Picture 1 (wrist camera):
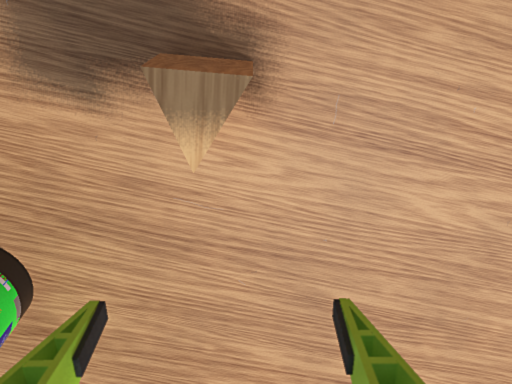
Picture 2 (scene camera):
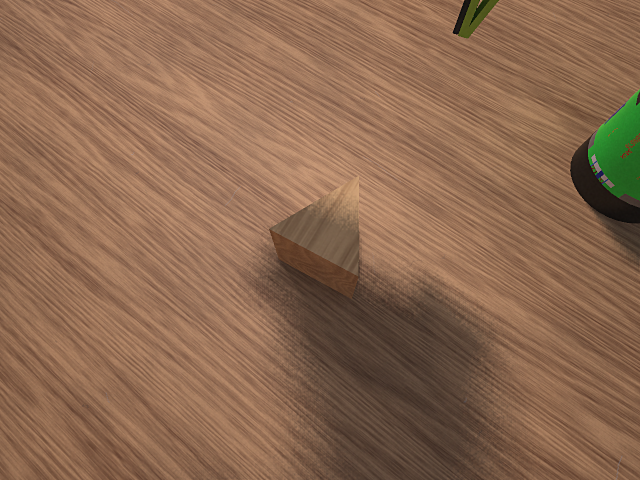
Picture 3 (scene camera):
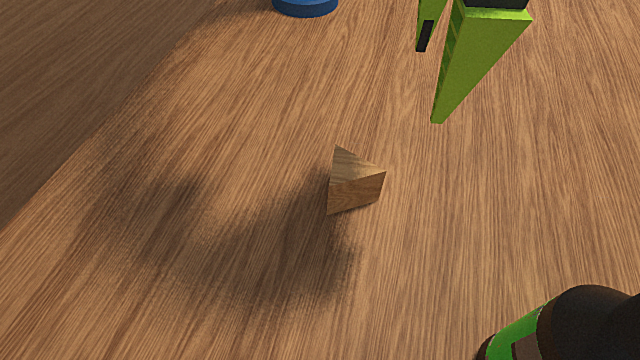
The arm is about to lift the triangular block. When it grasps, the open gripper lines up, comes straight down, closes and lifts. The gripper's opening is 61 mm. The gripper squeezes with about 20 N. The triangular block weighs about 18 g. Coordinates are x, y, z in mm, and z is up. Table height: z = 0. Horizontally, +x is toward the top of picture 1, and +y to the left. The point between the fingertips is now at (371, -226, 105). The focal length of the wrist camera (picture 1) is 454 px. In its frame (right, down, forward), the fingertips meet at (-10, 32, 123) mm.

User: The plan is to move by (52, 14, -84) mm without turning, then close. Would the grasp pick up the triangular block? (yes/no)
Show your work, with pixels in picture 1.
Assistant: Open fingertips: (117, 67) and (272, 65)
Their height above the table: 21 mm
Way in: clear.
The fingers overlap it by 17 mm from their tips.
Width at the pads: 39 mm
Once gripped, the pads press on it head-on.
Weight: about 18 g
Center of mass: (201, 96), 13 mm horizontally from the middle of where it's gripped
The pads can hold that.
Answer: yes

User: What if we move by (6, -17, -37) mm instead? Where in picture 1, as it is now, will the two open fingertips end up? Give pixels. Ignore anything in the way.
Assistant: (186, 226) and (365, 224)

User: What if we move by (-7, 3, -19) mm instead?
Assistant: (119, 289) and (313, 287)

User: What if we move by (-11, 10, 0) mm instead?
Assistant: (76, 341) and (293, 339)

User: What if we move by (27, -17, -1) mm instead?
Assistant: (164, 219) and (408, 217)

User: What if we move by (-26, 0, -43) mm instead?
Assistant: (150, 291) and (309, 290)

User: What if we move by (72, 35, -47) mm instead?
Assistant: (5, 17) and (208, 15)

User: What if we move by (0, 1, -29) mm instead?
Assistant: (129, 253) and (314, 251)
